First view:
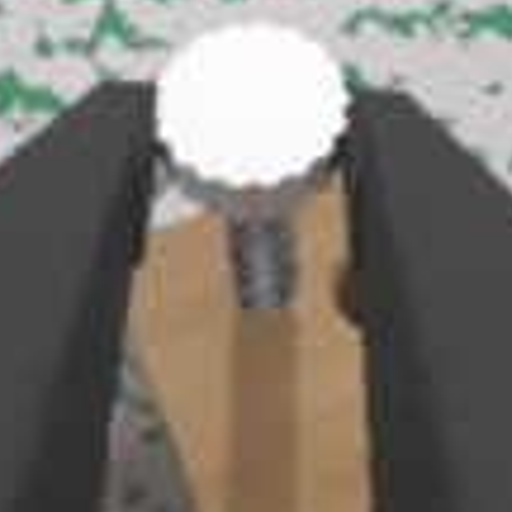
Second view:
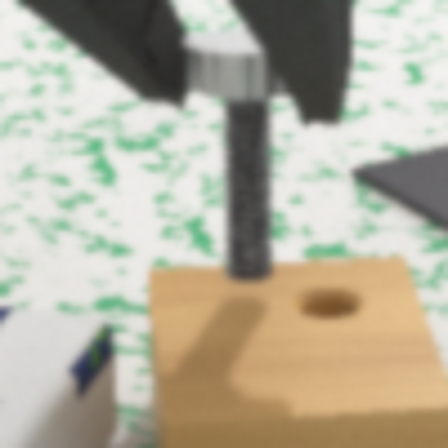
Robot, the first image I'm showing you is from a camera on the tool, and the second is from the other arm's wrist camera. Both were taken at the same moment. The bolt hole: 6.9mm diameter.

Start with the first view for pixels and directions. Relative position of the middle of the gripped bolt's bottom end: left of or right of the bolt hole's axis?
left
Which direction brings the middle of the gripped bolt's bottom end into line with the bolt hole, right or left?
right
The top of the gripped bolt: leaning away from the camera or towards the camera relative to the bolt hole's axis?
away
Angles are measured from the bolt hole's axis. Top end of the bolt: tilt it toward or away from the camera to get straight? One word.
toward
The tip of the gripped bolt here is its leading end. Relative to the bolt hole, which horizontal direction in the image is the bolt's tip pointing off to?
Right
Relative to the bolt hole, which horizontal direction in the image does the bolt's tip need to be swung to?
Left
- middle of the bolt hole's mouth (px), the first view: (373, 291)
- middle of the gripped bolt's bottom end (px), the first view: (264, 285)
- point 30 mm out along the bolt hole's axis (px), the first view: (389, 144)
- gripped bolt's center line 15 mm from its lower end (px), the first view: (257, 196)
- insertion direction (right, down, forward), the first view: [0.07, 0.57, 0.82]
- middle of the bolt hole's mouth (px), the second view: (328, 303)
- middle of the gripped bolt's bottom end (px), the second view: (249, 276)
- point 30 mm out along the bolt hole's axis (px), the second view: (328, 63)
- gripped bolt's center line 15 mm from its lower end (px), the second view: (247, 154)
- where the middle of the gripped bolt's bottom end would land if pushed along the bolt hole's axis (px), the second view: (249, 296)
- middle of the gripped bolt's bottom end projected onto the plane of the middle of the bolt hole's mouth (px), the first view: (265, 296)
